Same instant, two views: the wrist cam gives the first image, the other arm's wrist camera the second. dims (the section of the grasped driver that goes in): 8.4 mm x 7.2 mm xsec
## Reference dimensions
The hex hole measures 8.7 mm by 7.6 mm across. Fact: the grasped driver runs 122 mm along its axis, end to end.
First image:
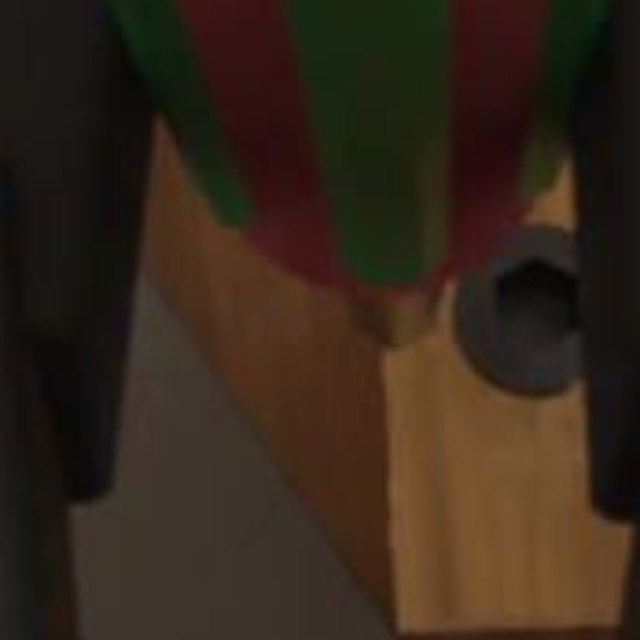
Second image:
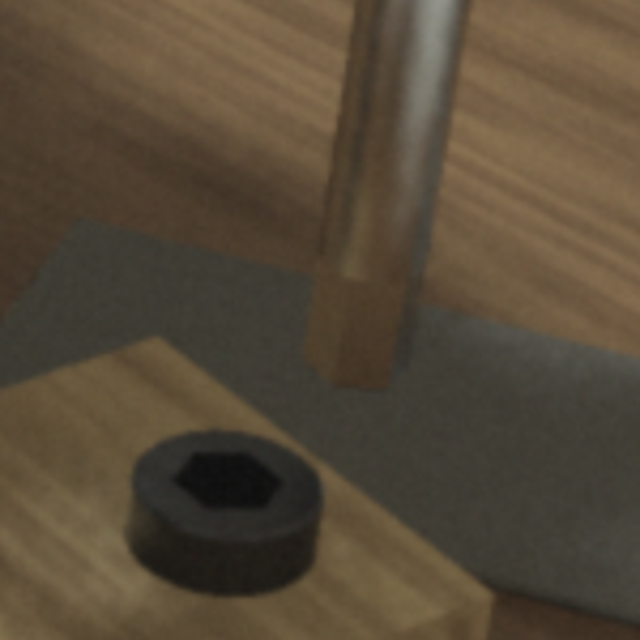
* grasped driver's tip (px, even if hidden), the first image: (396,305)
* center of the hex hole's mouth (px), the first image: (538,303)
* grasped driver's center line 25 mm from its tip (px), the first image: (388,229)
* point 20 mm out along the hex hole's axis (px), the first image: (556,245)
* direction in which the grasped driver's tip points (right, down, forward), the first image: [0.05, 0.42, 0.91]
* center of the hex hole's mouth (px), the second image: (228,480)
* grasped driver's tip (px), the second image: (354,367)
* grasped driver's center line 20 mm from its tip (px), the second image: (391,138)
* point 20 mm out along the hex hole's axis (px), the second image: (255,255)
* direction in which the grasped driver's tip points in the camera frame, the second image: [-0.11, 0.81, 0.57]
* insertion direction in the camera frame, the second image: [-0.09, 0.81, 0.58]
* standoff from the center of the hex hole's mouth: 0.6 cm
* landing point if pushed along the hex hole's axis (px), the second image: (346,428)
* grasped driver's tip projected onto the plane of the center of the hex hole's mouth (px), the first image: (396,320)
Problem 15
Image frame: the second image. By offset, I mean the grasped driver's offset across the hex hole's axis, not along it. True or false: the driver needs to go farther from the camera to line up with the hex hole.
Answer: False
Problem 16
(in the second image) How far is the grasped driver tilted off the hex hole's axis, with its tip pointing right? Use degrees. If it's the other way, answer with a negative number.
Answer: -1
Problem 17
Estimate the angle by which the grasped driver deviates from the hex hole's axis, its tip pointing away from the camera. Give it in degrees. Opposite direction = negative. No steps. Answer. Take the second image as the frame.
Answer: -1
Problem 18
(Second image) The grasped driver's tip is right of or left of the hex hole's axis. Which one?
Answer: right
